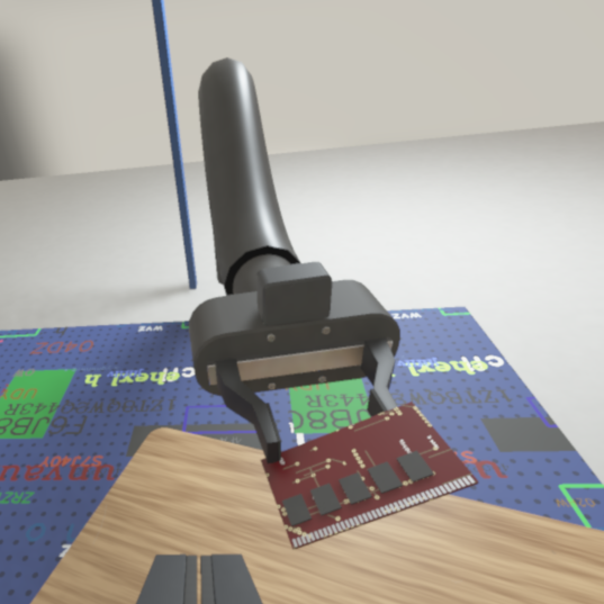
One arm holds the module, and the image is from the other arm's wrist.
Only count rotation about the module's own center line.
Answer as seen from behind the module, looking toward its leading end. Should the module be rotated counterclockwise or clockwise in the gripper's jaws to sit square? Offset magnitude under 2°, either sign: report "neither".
Counterclockwise
